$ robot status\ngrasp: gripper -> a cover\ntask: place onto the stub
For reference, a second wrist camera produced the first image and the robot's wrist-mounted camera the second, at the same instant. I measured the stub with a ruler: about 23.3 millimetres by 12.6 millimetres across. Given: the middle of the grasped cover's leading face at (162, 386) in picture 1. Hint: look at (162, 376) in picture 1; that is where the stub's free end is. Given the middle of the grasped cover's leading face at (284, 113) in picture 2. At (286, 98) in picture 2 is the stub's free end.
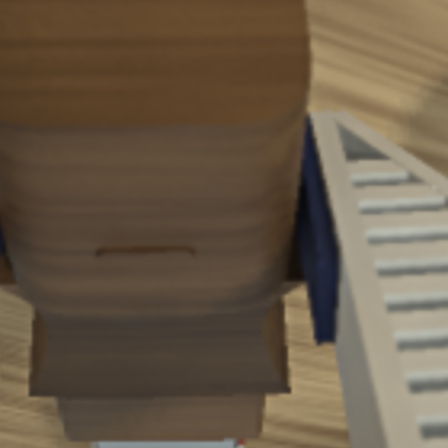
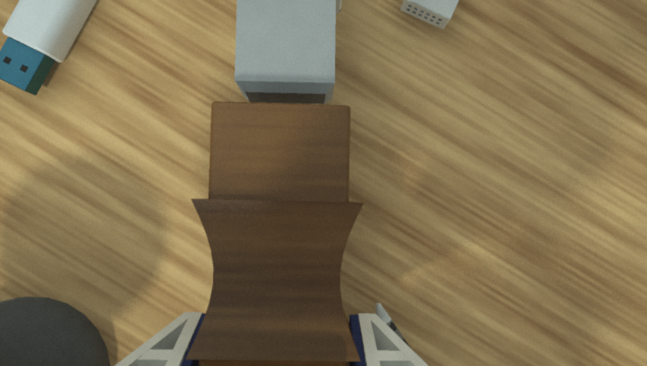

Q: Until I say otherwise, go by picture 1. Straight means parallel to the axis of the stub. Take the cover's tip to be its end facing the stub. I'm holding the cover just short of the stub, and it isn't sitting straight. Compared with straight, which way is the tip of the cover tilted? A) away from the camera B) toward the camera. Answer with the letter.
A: B

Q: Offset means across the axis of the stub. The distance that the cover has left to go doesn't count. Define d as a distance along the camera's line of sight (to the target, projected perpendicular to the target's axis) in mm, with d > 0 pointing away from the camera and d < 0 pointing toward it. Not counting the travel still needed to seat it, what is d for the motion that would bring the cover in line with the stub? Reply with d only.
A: 4

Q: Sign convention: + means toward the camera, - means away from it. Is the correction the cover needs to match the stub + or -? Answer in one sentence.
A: The correction is -.
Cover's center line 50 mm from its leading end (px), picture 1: (151, 221)
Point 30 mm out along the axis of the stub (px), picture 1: (155, 295)
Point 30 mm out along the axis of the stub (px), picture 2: (283, 218)
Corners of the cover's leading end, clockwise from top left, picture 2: (209, 100), (351, 105), (343, 123), (229, 119)
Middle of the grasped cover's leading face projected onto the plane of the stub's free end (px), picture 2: (284, 93)
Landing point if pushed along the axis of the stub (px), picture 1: (163, 397)

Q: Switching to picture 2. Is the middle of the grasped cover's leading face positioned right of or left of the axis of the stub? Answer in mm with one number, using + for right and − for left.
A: 0

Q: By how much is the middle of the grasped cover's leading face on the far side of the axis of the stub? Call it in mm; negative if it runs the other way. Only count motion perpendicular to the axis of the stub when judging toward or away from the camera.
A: -4

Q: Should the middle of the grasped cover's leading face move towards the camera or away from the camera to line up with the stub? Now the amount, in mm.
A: Away, 4 mm
